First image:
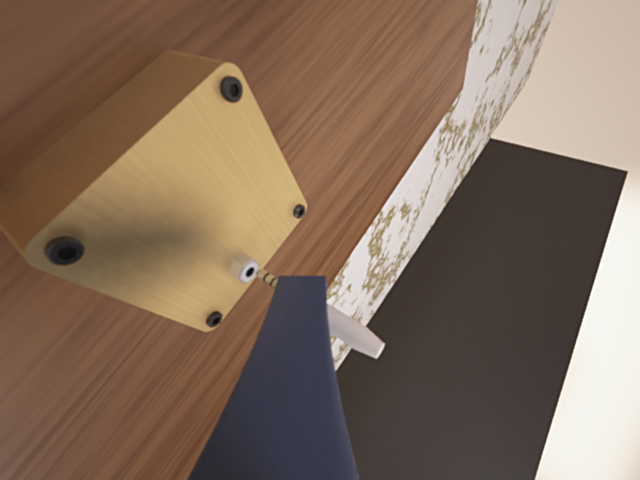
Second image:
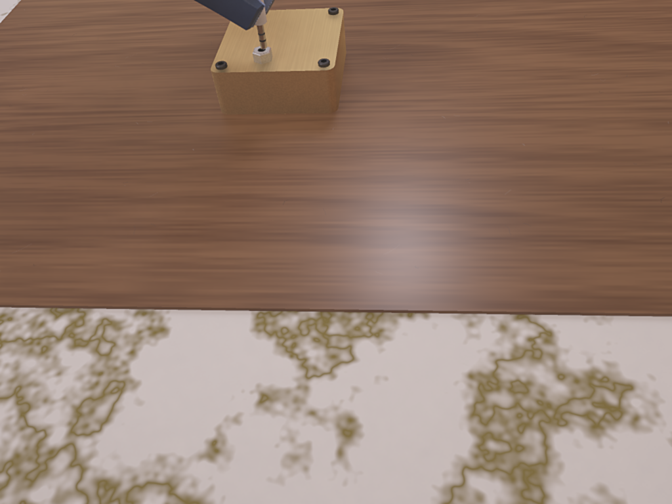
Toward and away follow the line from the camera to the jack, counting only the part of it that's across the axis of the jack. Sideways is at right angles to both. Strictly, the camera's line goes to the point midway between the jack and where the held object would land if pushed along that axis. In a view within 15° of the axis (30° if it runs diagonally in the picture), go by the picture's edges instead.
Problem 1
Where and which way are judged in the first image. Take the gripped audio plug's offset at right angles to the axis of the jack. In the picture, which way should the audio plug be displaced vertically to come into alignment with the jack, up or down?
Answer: Down

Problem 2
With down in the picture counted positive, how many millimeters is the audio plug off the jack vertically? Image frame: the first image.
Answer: -1.7 mm

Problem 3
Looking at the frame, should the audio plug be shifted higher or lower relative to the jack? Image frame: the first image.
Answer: Lower

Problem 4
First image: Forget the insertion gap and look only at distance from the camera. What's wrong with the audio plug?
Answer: Too far from the camera.

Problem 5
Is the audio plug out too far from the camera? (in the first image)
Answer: Yes

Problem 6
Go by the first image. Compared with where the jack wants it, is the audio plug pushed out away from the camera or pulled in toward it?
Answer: Pushed out
